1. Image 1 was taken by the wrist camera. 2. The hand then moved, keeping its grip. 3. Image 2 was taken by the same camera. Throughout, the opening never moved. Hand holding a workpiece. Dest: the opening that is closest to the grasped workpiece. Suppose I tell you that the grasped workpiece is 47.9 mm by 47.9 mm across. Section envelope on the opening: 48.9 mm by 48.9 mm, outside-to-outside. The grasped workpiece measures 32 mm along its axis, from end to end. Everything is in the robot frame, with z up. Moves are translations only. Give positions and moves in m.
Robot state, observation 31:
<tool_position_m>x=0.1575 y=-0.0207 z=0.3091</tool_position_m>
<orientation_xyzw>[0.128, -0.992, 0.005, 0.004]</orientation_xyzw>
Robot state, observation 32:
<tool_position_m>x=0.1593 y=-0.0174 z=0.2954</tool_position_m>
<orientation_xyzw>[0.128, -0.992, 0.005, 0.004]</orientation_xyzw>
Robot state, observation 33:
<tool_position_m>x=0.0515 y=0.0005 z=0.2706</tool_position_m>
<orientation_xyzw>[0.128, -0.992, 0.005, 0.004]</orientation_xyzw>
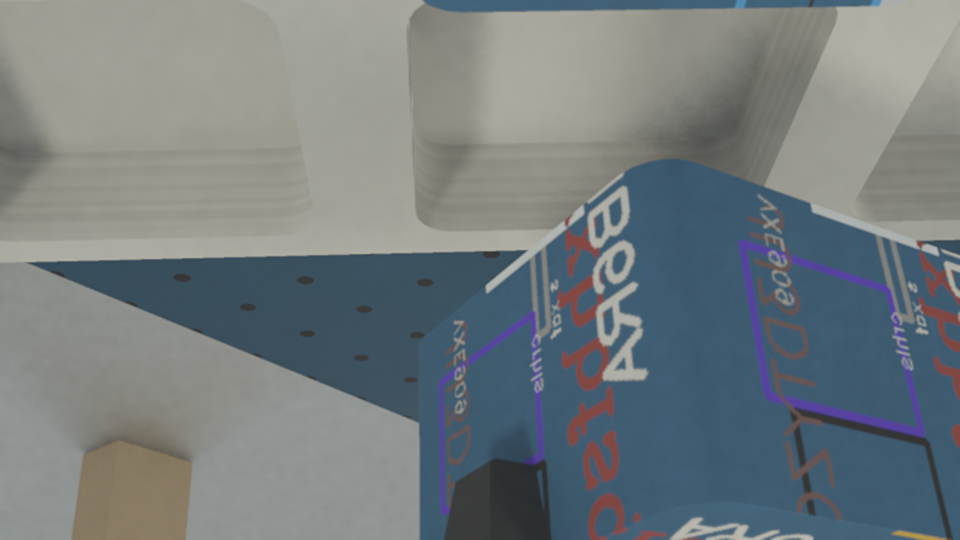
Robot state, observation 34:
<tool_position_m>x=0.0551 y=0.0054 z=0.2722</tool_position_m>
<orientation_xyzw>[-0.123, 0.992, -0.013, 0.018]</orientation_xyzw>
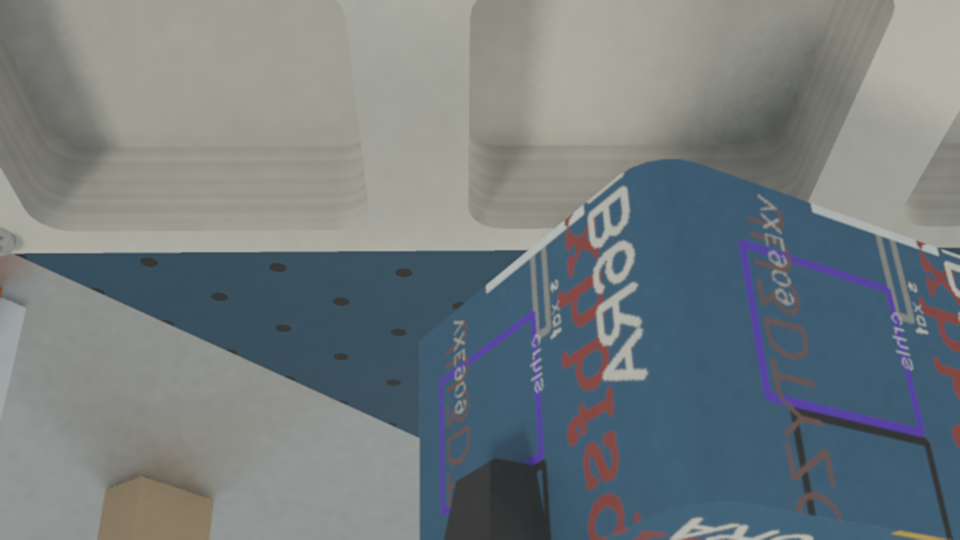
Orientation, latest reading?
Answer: [-0.123, 0.992, -0.013, 0.018]
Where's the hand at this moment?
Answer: x=0.0551 y=0.0054 z=0.2722
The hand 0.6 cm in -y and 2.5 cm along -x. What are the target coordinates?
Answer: x=0.0301 y=-0.0006 z=0.2722
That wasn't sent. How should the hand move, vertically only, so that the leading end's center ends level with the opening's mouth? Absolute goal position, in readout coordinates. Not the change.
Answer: x=0.0551 y=0.0054 z=0.2425
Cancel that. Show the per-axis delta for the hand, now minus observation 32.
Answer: x=-0.1042 y=0.0228 z=-0.0232
